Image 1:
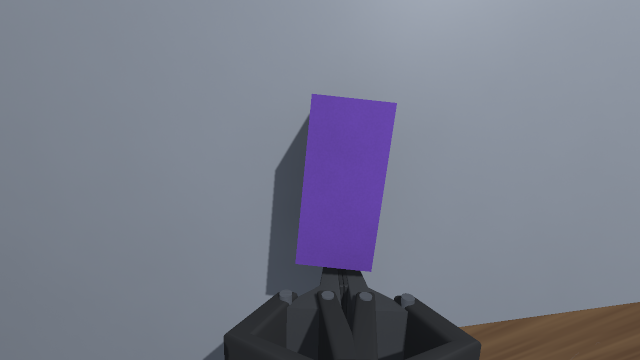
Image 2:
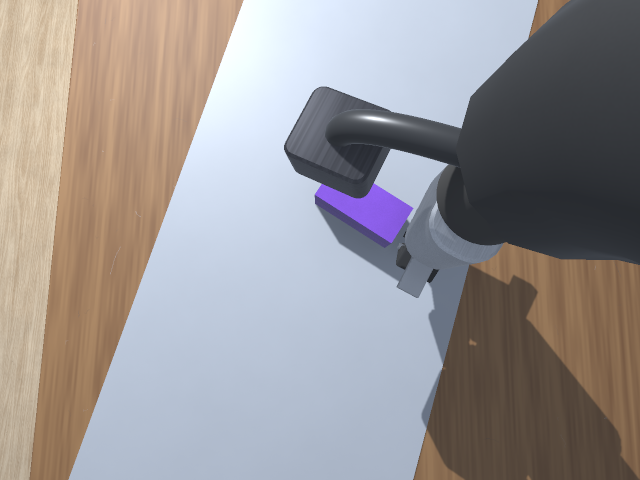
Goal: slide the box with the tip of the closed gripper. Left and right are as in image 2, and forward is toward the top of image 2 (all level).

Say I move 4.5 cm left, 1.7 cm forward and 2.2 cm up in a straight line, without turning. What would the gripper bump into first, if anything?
The box
